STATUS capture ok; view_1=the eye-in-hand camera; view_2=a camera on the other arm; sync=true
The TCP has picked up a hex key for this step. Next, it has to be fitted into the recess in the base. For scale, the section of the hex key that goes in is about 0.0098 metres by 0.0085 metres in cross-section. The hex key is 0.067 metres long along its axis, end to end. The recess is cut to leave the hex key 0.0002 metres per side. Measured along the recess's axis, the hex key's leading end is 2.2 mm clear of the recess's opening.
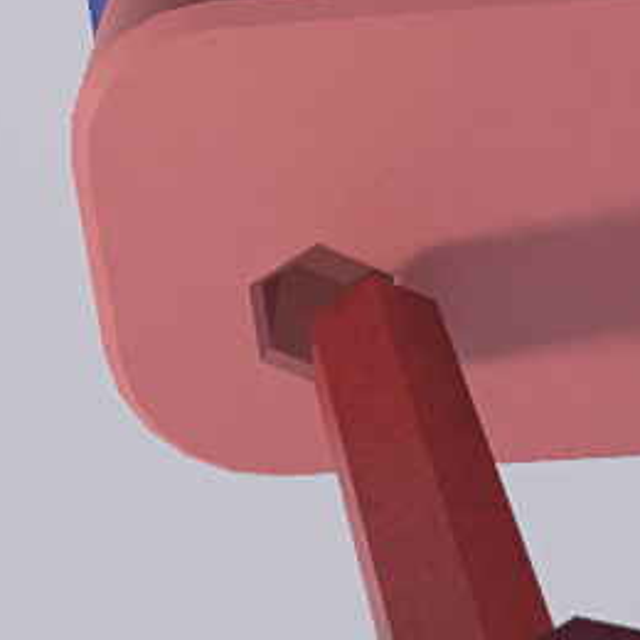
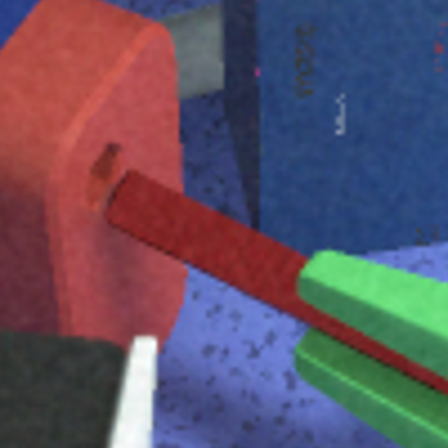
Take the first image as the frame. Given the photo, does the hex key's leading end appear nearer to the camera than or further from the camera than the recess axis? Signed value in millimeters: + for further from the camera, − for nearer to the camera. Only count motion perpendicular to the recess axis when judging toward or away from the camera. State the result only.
-0.4
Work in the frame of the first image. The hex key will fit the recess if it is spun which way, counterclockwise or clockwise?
counterclockwise
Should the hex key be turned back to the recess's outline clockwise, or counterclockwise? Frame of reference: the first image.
counterclockwise
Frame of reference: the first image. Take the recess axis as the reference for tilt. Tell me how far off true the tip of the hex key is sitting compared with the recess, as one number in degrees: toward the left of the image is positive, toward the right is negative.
11°
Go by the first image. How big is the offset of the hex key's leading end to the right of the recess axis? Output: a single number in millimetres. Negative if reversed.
2.9
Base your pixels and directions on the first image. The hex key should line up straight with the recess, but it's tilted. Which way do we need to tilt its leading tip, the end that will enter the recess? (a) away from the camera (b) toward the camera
b
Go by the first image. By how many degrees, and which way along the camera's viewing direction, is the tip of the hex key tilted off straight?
4° away from the camera
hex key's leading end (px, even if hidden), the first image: (373, 336)
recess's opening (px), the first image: (331, 318)
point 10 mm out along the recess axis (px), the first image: (323, 410)
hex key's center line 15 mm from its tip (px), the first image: (413, 468)
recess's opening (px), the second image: (103, 176)
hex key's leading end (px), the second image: (117, 195)
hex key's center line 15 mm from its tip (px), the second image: (206, 240)
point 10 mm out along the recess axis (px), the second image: (162, 200)
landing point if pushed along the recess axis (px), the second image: (104, 190)
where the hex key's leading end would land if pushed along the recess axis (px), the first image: (374, 316)
